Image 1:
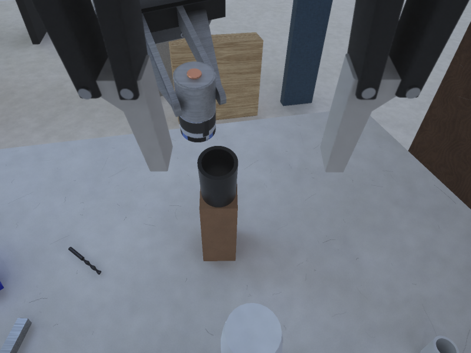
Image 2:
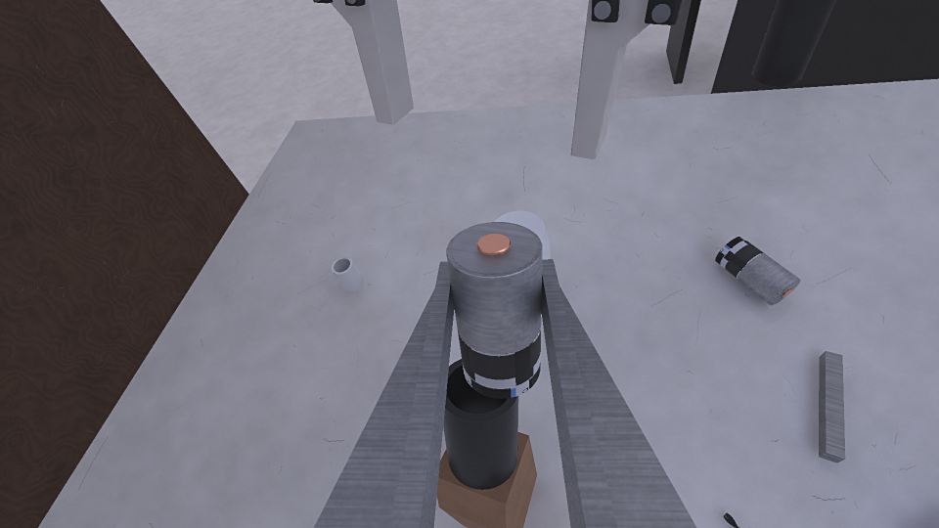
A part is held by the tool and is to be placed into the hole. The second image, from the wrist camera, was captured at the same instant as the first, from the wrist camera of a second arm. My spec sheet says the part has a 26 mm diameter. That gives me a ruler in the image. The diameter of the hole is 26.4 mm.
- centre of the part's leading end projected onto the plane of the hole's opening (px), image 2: (502, 418)
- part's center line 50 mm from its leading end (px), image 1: (194, 74)
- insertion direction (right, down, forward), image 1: [-0.03, 0.51, 0.86]
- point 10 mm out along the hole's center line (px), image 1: (217, 155)
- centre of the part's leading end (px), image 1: (198, 129)
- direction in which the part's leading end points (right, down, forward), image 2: [0.09, 0.79, 0.60]
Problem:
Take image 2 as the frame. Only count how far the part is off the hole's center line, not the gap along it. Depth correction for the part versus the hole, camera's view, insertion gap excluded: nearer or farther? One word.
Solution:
farther
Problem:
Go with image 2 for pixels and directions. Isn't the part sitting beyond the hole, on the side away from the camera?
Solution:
No
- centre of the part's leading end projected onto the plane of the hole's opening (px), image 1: (200, 151)
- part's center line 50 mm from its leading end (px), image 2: (493, 246)
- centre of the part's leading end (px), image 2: (501, 366)
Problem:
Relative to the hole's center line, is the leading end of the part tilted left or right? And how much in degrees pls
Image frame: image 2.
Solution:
right, 1.9°
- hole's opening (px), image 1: (217, 162)
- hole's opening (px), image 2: (478, 385)
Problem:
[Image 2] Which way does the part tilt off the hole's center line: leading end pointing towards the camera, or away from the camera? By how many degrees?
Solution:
away, 1.6°
